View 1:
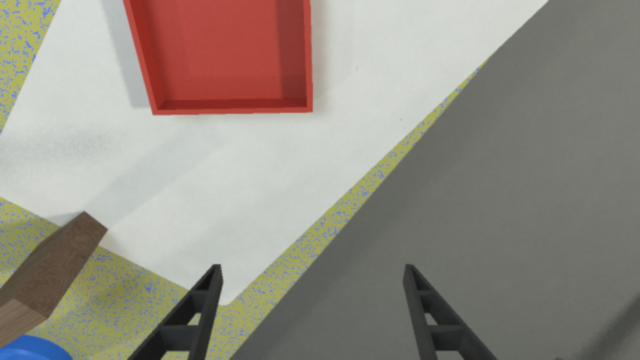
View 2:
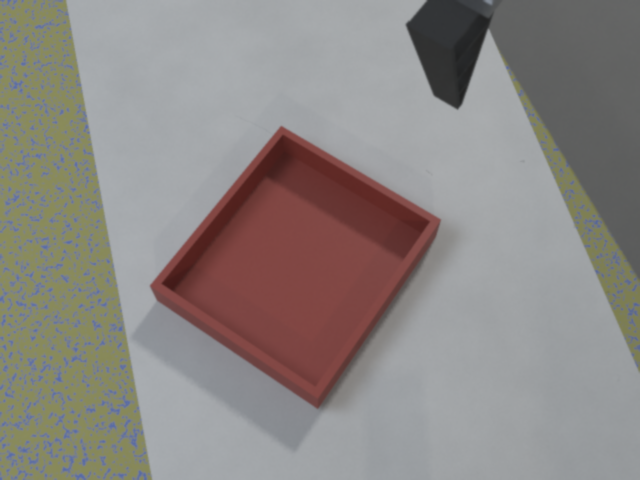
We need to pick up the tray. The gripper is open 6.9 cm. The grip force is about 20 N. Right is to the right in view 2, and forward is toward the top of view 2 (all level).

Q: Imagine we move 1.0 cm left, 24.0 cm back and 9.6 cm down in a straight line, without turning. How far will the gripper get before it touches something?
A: About 20.2 cm
